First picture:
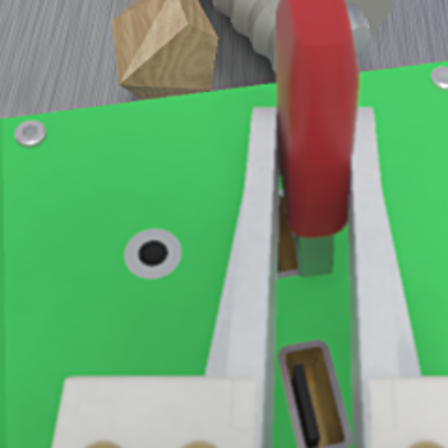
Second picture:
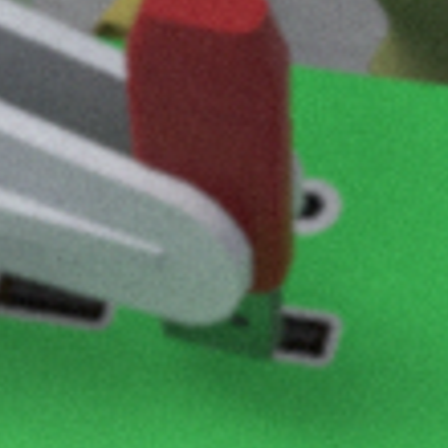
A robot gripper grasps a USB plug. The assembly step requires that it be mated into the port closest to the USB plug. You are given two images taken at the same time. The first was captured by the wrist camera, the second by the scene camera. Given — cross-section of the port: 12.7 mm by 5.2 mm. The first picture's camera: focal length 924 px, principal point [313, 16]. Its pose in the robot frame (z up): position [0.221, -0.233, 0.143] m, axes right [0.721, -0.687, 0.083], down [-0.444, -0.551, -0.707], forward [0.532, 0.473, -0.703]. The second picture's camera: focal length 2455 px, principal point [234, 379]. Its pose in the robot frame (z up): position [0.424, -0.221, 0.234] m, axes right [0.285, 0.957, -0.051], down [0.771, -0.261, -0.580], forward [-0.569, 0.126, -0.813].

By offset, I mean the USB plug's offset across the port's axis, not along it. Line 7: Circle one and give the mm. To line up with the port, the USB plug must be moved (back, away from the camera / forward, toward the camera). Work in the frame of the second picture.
Back, away from the camera, 2.8 mm
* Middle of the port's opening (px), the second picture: [270, 331]
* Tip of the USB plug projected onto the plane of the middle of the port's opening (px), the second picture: [225, 356]

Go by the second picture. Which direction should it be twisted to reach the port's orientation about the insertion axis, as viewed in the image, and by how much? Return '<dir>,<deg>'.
counterclockwise,5

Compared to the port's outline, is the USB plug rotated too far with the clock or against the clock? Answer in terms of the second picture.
with

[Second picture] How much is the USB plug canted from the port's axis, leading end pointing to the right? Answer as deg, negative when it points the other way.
-1

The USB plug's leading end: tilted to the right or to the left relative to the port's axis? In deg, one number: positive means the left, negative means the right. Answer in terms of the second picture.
1
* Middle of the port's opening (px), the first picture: [274, 233]
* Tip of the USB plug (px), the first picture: [310, 238]
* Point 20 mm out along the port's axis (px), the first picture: [282, 149]
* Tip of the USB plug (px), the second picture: [223, 334]
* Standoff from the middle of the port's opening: 0.0037 m
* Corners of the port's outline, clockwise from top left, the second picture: [217, 302], [334, 321], [323, 359], [206, 341]
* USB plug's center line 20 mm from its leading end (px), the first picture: [312, 152]
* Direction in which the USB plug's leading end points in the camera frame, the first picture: [-0.02, 0.70, 0.71]
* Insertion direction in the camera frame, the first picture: [-0.08, 0.71, 0.70]

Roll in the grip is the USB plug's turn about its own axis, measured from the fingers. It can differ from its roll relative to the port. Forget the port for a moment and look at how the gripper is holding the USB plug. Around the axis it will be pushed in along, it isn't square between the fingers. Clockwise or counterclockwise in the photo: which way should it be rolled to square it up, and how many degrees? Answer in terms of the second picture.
clockwise, 9 degrees
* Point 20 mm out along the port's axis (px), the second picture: [262, 210]

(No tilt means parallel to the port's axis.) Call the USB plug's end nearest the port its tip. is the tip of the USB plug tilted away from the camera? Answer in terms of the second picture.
no

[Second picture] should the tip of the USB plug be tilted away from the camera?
yes
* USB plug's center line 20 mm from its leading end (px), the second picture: [215, 202]
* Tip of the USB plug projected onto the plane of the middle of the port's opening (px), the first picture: [308, 252]

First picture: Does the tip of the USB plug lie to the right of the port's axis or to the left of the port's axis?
Right

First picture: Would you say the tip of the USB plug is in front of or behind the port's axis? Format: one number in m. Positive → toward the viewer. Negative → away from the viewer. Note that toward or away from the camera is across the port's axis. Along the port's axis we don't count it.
0.0024

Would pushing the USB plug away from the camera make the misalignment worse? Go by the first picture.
No
